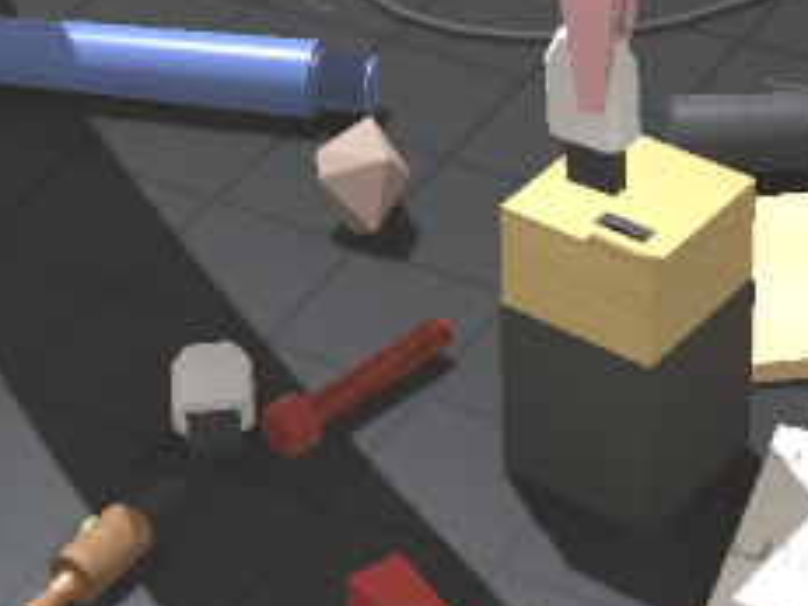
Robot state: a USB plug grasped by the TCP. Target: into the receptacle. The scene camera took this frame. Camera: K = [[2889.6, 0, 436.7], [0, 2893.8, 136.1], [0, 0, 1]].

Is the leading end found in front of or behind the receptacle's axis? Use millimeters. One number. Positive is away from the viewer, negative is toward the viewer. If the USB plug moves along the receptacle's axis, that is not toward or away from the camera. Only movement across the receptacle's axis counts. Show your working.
Leading end at (596, 184), receptacle at (624, 227)
Gap along the axis ≈ 11.9 mm
Pushed straight in, it lands at (596, 232)
Its miss has a component of 5.7 px toward the viewer
Scale that way ≈ 2.87 px/mm
Offset = 5.7 / 2.87 = 2.0 mm
Final answer: -2.0
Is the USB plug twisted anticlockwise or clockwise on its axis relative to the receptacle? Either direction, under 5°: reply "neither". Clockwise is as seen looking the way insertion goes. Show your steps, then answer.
Across its leading end, its midline runs from (572, 175) to (621, 193)
Matched to the receptacle, that would run from (572, 175) to (621, 193)
So it's rolled about 0°
Final answer: neither
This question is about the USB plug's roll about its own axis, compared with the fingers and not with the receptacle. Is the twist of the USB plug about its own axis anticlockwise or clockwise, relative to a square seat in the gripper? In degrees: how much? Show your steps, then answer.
Across its leading end, its midline runs from (572, 175) to (621, 193)
Square in the fingers, that would run from (567, 181) to (625, 187)
So it's rolled about 21° clockwise
Final answer: clockwise, 21°
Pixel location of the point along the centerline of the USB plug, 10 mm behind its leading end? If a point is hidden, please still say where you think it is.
(594, 141)
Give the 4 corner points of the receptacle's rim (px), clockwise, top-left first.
(593, 222), (606, 211), (656, 231), (643, 243)
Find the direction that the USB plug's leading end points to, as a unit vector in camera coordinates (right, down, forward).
[0.07, 0.85, 0.53]
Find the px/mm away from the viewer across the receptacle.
2.9
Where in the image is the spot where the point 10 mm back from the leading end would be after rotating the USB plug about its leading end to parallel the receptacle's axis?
(596, 142)
